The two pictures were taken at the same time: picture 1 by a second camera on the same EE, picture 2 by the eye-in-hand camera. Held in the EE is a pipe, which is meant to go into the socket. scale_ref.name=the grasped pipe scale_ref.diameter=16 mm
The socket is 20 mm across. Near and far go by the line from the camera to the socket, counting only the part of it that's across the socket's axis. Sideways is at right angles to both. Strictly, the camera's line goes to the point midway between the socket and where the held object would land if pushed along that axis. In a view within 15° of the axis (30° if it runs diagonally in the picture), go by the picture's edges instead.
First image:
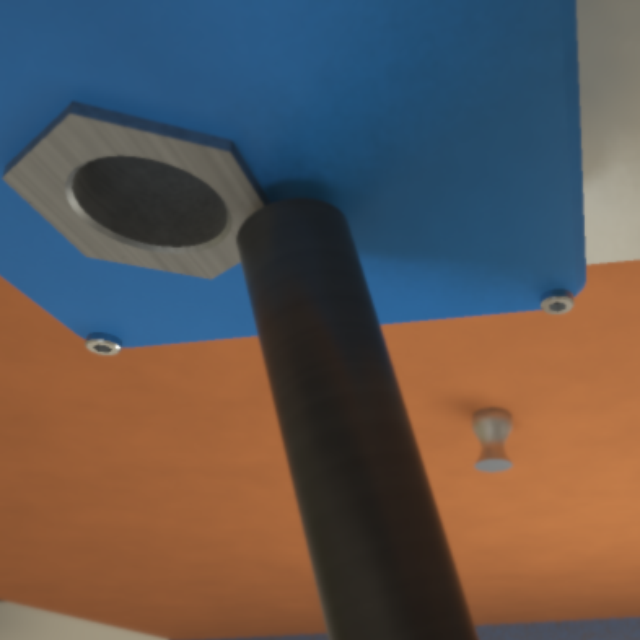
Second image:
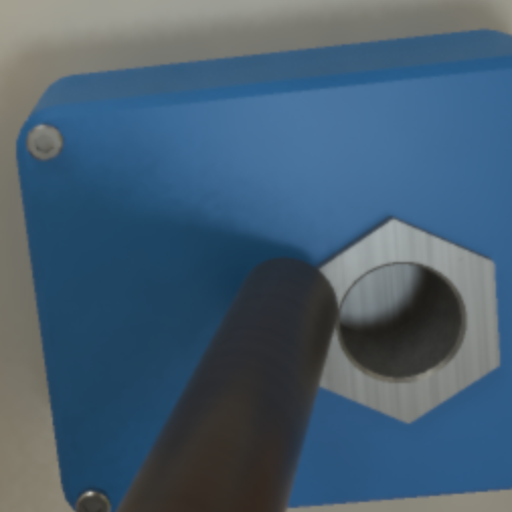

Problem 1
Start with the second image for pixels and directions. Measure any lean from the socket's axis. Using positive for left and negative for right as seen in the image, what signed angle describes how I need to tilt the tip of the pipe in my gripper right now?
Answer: 15.0°

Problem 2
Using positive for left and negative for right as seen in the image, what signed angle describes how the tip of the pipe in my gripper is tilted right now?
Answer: -15.0°

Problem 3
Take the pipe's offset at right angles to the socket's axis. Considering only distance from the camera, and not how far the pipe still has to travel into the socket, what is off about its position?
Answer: It is too close to the camera

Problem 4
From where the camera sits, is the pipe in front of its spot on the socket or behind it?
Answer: in front

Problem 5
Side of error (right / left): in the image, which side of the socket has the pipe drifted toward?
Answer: Left
